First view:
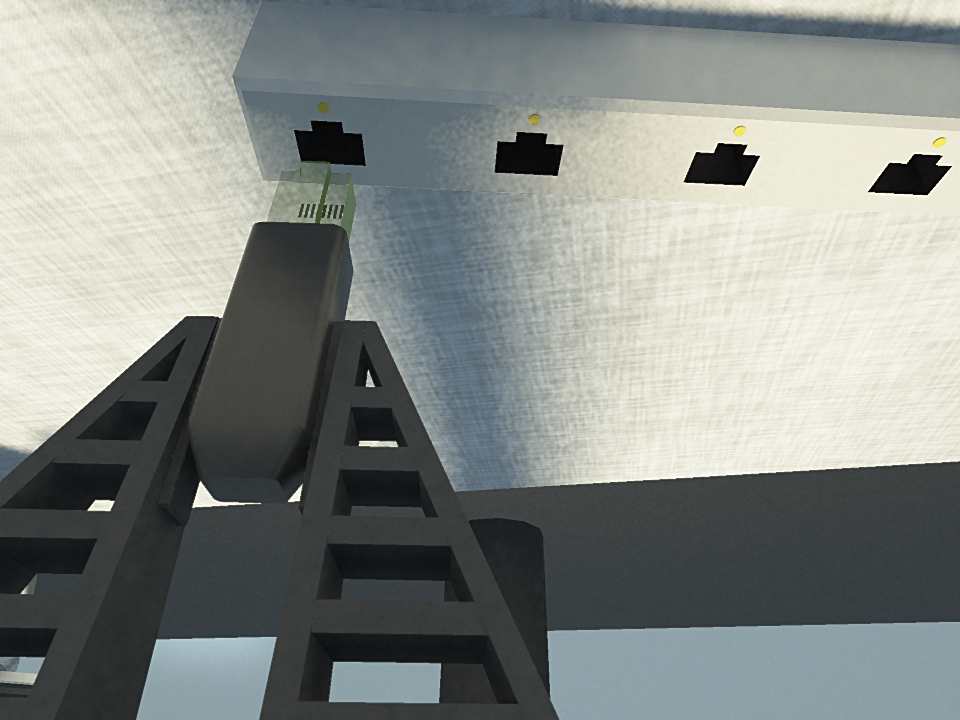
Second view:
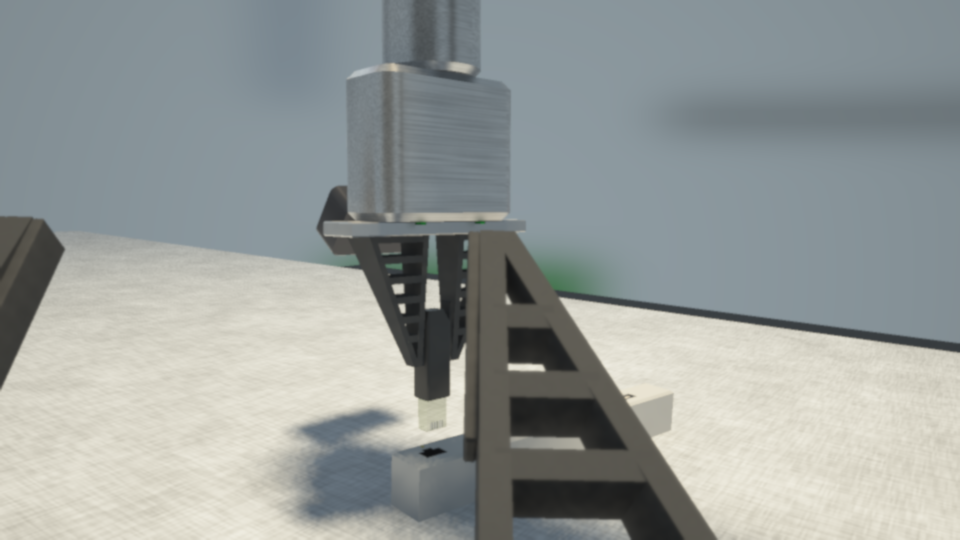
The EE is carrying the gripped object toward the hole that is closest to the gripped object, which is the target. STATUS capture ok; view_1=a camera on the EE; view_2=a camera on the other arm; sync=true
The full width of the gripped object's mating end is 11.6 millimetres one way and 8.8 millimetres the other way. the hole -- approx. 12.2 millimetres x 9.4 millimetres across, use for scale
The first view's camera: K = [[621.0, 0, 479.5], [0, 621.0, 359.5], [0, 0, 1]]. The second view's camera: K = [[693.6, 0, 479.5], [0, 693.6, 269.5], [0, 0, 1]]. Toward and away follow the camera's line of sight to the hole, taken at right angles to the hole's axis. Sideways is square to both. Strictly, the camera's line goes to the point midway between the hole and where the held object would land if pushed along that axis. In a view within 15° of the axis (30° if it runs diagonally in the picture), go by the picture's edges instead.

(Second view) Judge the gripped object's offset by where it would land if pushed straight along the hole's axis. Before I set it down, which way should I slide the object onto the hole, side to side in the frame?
Right

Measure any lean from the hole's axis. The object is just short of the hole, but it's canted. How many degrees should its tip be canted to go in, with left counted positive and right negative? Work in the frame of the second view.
+2°

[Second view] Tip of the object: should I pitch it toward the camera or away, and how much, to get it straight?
Away, 2°

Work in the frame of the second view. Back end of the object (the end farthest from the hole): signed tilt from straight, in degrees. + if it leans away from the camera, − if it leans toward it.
2°

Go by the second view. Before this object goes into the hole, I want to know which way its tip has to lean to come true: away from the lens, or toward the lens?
Away from the lens

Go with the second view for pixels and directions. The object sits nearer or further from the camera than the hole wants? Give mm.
Further, 0.8 mm.
